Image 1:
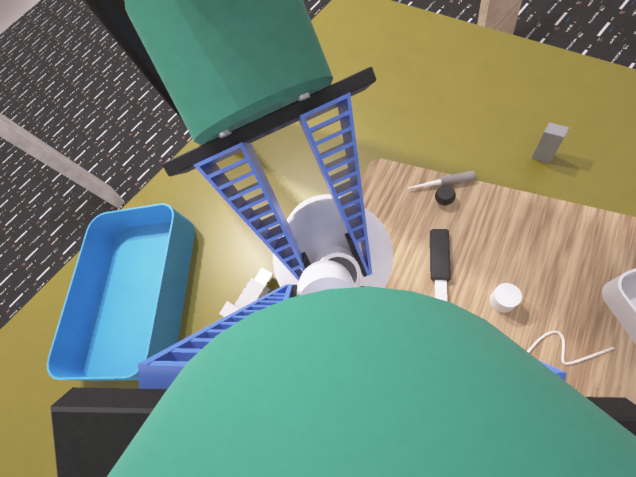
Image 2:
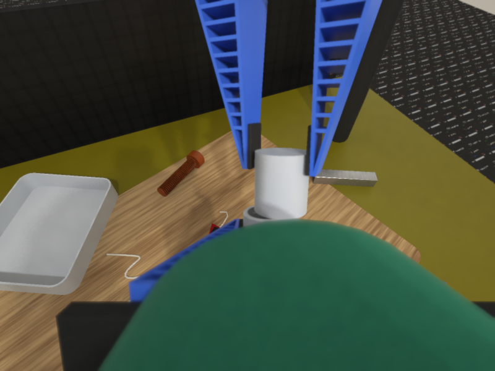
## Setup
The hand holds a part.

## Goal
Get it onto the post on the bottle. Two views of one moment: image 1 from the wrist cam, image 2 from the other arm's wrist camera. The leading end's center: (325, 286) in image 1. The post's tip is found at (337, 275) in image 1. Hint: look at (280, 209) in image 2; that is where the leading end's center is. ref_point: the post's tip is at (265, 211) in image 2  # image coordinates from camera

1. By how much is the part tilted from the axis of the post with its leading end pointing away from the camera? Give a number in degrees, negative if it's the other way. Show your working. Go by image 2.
If it were straight, the part would be seen about 69° from end-on
It's seen about 69° from end-on
Its back end leans 69 - 69 = 0°
Answer: 0
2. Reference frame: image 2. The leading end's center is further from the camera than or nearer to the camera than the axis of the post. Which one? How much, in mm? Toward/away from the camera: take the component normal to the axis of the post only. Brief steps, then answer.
Image 2: leading end at (280, 209), post at (265, 211)
Image 1: leading end at (325, 286), post at (337, 275)
Let g be the gap along the axis, d the offset away from image 2's camera, and s the offset to the right in image 2
s ≈ 7.0 mm
In image 2 it looks 1.3 mm out along the axis: 0.93 g + 0.37 d - 0.01 s = 1.3
In image 1 it looks 3.4 mm out along the axis: 0.28 g + 0.96 d + 0.03 s = 3.4
Solving: g = 0.2 mm, d = 3.3 mm
Answer: 3.3 mm further
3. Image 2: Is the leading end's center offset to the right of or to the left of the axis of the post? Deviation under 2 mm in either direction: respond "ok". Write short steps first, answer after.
Leading end at (280, 209), post at (265, 211)
Gap along the axis ≈ 0.2 mm
Pushed straight on, it lands at (280, 210)
Its miss has a component of 14.4 px to the right
Scale that way ≈ 2.05 px/mm
Offset = 14.4 / 2.05 = 7.0 mm
Answer: right
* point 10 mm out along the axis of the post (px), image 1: (339, 281)
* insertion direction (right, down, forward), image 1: [-0.02, -0.16, 0.99]
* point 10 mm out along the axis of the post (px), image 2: (266, 192)
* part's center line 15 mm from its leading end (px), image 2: (281, 180)
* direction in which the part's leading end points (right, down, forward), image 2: [0.00, 0.96, 0.27]
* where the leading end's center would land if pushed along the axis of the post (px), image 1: (325, 286)
